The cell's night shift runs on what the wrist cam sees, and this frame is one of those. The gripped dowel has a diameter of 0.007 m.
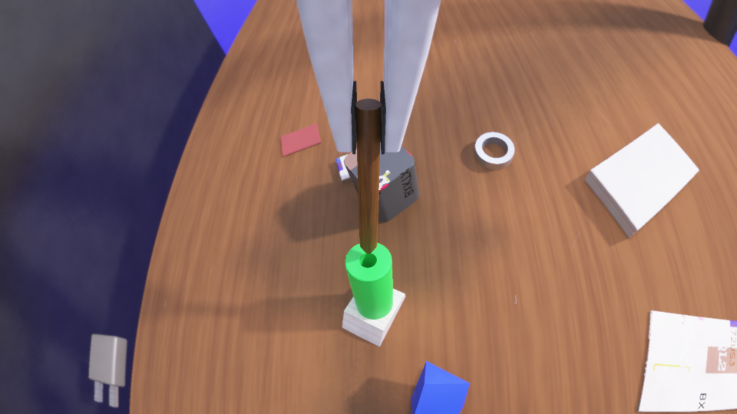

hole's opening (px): [368, 260]
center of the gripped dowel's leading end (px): [368, 250]
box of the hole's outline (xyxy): [359, 252, 376, 267]
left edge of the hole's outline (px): [359, 261]
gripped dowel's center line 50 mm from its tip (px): [368, 150]
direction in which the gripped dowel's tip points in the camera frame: [0.00, 0.70, 0.72]
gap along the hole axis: 4 mm
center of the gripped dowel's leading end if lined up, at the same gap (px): [367, 255]
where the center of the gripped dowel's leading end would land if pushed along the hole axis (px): [369, 255]
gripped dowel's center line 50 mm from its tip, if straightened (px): [354, 155]
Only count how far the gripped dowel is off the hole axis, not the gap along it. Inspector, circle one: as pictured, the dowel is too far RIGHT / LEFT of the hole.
Right
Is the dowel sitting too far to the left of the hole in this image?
No
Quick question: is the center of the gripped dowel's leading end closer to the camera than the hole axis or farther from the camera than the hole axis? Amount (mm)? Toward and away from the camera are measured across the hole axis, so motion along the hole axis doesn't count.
farther, 2 mm
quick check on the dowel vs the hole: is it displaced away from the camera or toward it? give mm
away from the camera, 2 mm
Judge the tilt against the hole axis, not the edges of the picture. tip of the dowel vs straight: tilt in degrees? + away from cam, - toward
-2°
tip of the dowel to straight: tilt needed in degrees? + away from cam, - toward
+2°
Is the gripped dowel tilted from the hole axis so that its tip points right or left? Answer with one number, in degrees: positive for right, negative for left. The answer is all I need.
-5
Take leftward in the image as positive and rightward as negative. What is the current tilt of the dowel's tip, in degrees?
5°
